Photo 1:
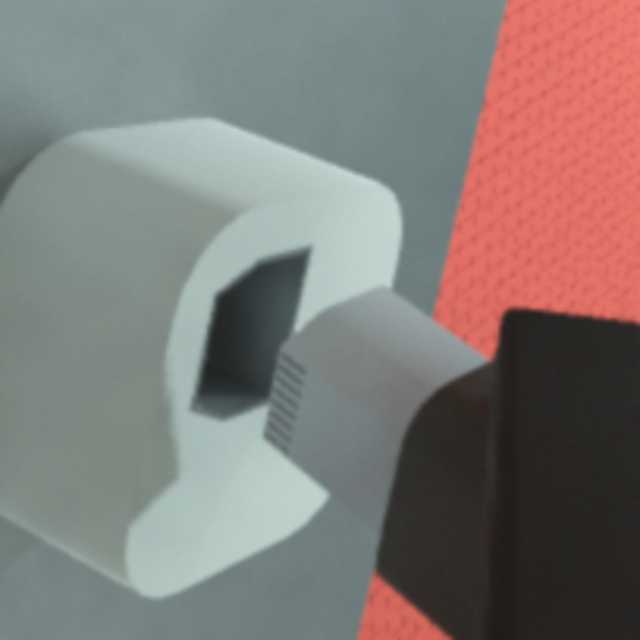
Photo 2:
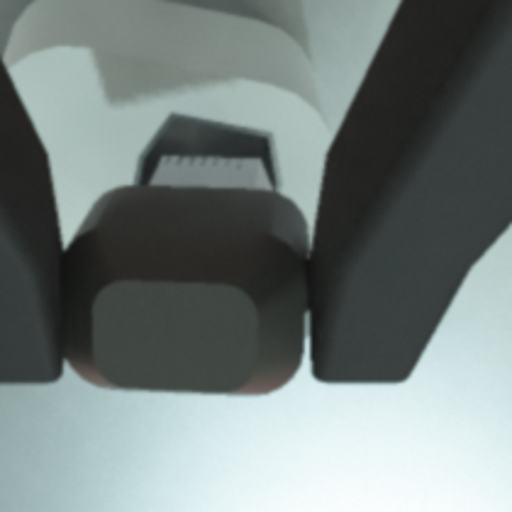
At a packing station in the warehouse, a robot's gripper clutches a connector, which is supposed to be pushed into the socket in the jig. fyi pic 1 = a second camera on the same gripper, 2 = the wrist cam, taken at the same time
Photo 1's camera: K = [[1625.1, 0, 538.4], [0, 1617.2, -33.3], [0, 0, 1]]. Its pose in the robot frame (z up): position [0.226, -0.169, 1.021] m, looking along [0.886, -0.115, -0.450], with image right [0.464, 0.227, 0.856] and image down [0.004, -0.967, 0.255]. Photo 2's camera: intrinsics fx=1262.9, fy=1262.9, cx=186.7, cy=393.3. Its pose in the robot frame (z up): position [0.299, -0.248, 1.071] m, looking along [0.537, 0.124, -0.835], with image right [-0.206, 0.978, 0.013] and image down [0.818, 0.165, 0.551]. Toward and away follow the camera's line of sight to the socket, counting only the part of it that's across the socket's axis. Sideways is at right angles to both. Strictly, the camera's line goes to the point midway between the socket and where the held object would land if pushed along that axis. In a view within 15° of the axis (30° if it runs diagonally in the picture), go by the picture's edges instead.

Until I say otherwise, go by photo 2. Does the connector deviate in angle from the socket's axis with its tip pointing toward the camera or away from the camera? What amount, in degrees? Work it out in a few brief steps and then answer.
Tip at (210, 214)
30 mm back along its center line: (184, 304)
If it were straight, that would be at (219, 352)
The difference has a component of 46.9 px toward the camera
At about 9.27 px/mm, that's 46.9 / 9.27 = 5.1 mm
Its rear end leans asin(5.1 / 30) = 10° that way, so its tip points away from the camera
Answer: away, 10 degrees

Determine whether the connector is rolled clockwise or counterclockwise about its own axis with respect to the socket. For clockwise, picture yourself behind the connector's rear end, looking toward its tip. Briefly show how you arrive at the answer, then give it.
Across its tip, its midline runs from (143, 212) to (279, 216)
Matched to the socket, that would run from (144, 198) to (277, 230)
So it's rolled about 12° counterclockwise
Answer: counterclockwise

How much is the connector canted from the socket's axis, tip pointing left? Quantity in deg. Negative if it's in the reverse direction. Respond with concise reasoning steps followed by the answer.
Tip at (210, 214)
30 mm back along its center line: (184, 304)
If it were straight, that would be at (219, 352)
The difference has a component of 32.2 px left
At about 10.75 px/mm, that's 32.2 / 10.75 = 3.0 mm
Its rear end leans asin(3.0 / 30) = 6° that way, so its tip points right
Answer: -6

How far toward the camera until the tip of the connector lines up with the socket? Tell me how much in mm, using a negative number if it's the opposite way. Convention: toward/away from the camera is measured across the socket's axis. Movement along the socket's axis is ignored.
0.1
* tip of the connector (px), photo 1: (320, 368)
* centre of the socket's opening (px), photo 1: (250, 337)
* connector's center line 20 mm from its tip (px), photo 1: (465, 480)
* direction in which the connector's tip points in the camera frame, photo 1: [-0.74, -0.39, 0.54]
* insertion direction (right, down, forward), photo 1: [-0.86, -0.25, 0.45]
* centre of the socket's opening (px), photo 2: (208, 182)
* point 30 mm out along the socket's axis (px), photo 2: (216, 305)
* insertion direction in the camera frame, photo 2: [-0.01, -0.55, 0.83]
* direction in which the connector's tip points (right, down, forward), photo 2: [0.10, -0.41, 0.91]
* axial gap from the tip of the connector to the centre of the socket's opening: 8.8 mm
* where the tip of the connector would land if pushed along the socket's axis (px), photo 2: (208, 182)
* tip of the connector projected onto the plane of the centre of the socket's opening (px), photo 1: (251, 336)
